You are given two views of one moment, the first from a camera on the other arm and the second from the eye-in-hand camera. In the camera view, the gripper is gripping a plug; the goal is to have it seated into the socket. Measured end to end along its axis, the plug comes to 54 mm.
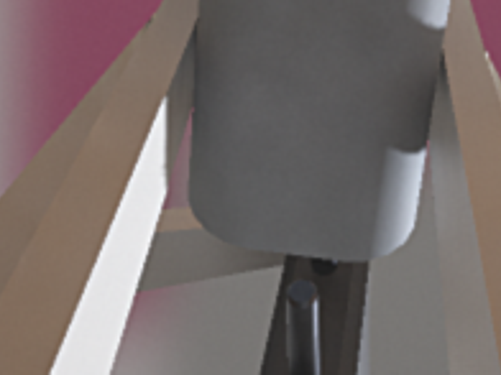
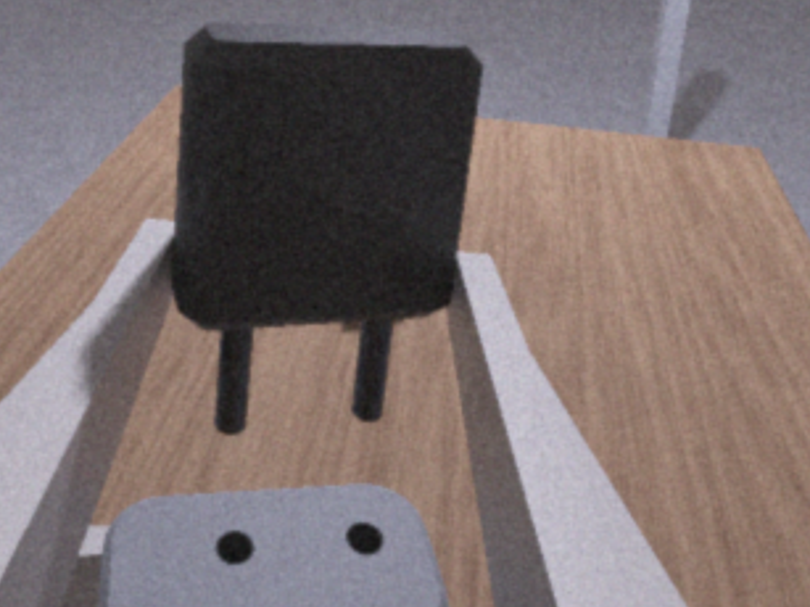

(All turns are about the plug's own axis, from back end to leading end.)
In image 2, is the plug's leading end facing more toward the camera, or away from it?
away

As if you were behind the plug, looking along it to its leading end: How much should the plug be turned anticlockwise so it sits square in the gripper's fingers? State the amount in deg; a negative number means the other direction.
-18

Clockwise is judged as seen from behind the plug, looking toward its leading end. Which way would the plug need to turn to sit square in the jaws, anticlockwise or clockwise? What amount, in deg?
clockwise, 18°
